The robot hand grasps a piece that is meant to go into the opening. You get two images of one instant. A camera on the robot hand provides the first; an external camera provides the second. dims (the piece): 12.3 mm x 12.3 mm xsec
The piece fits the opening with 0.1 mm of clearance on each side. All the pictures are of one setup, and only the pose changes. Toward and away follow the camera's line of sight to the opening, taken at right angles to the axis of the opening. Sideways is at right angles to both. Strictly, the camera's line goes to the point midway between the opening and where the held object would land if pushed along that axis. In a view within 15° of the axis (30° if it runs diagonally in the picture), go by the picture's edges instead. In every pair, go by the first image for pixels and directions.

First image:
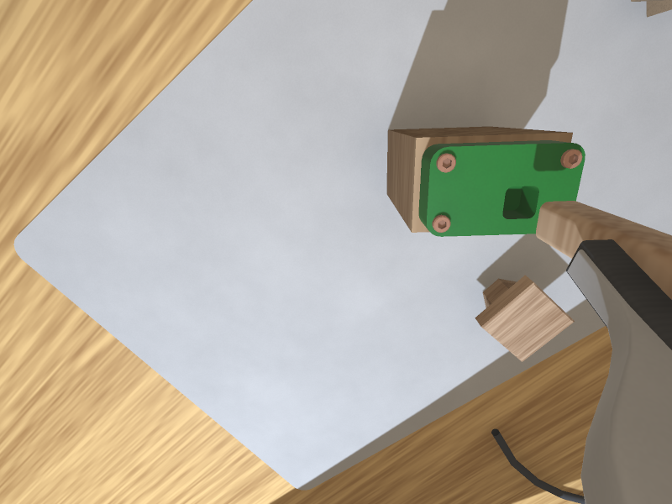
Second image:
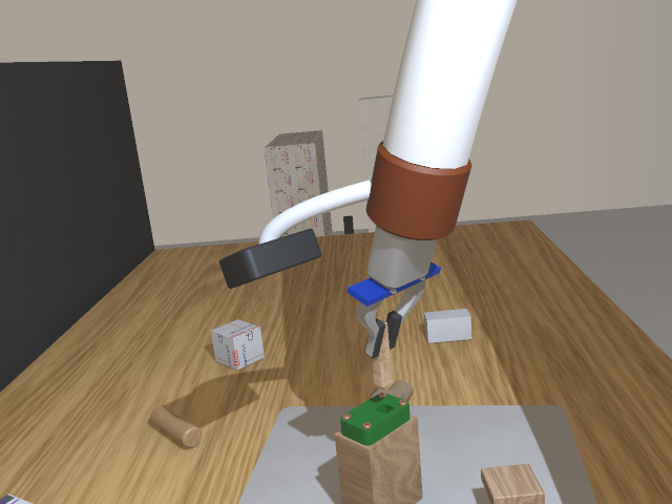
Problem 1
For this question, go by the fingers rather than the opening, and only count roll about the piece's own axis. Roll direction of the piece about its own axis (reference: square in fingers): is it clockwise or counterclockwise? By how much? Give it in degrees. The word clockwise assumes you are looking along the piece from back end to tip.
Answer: 0°
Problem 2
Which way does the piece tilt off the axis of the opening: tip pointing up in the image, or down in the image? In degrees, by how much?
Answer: 0°
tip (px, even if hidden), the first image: (556, 219)
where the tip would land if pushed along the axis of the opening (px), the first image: (520, 202)

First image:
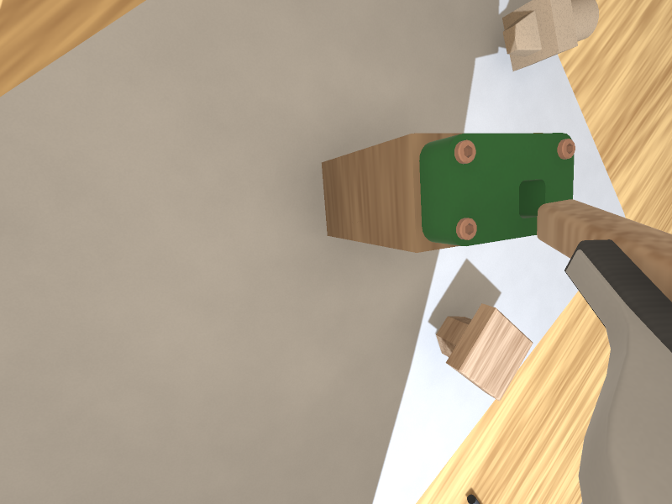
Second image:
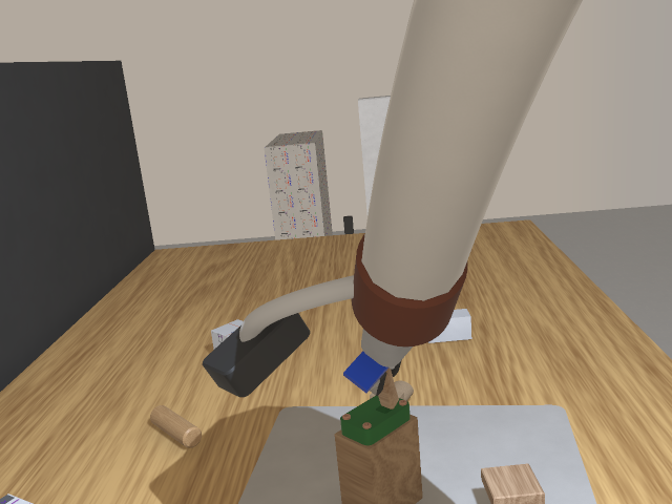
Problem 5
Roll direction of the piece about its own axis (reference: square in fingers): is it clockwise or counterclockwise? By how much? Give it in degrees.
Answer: counterclockwise, 8°
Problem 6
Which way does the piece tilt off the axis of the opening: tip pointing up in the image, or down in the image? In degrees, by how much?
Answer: up, 14°
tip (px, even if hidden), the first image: (555, 219)
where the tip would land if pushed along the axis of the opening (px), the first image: (531, 218)
